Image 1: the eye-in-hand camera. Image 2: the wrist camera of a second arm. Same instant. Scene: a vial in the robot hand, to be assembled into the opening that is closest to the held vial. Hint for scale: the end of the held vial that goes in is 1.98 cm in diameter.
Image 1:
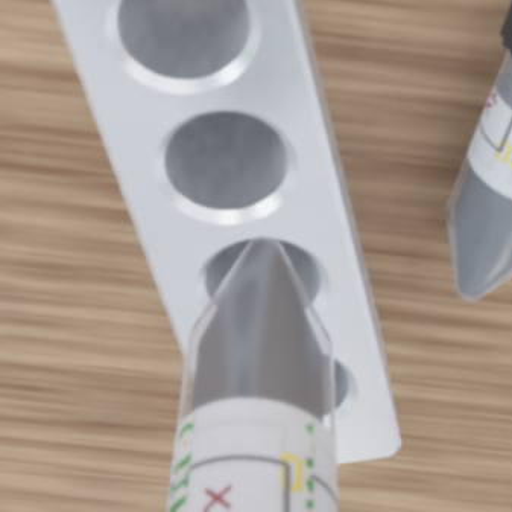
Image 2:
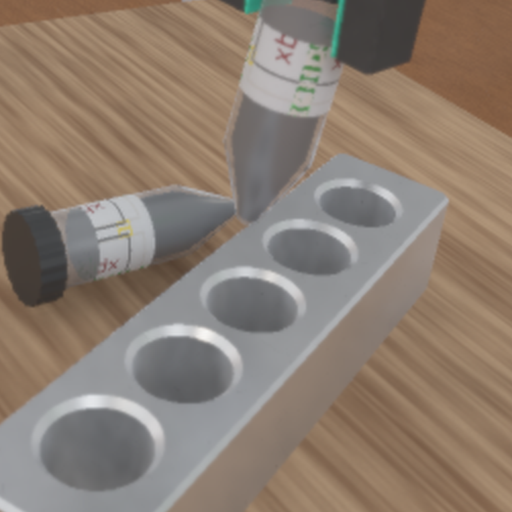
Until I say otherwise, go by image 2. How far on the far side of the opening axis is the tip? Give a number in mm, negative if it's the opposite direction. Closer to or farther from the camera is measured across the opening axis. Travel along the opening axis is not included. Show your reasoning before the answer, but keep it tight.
Image 2: tip at (247, 219), opening at (253, 298)
Image 1: tip at (265, 247), opening at (226, 168)
Let g be the gap along the axis, d the offset away from image 2's camera, and s the offset to the right in image 2
s ≈ -4.3 mm
In image 2 it looks 16.7 mm out along the axis: 0.81 g + 0.59 d + 0.01 s = 16.7
In image 1 it looks 5.8 mm across the axis (right is positive): 0.63 d - 0.78 s = 5.8
Solving: g = 17.8 mm, d = 3.9 mm
So: 3.9
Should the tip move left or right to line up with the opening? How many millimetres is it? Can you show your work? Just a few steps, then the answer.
Tip at (247, 219), opening at (253, 298)
Gap along the axis ≈ 17.8 mm
Pushed straight in, it lands at (236, 285)
Its miss has a component of 18.9 px left
Scale that way ≈ 4.41 px/mm
Offset = 18.9 / 4.41 = 4.3 mm
So: Right, 4.3 mm
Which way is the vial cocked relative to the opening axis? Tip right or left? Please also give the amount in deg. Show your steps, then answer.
Tip at (247, 219)
50 mm back along its center line: (308, 14)
If it were straight, that would be at (281, 10)
The difference has a component of 27.5 px right
At about 4.9 px/mm, that's 27.5 / 4.9 = 5.6 mm
Its rear end leans asin(5.6 / 50) = 6° that way, so its tip points left
So: Left, 6°
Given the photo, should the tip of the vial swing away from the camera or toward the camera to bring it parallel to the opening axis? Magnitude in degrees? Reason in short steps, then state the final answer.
If it were straight, the vial would be seen about 58° from end-on
It's seen about 60° from end-on
Its rear end leans 60 - 58 = 2° away from the camera, so its tip points toward the camera
So: Away, 2°
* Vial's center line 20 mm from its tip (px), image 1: (259, 363)
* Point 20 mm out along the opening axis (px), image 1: (226, 255)
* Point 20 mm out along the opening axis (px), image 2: (266, 223)
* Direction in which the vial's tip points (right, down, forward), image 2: [-0.27, 0.89, 0.38]
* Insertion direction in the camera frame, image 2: [-0.16, 0.90, 0.41]
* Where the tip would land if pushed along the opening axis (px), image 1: (261, 170)
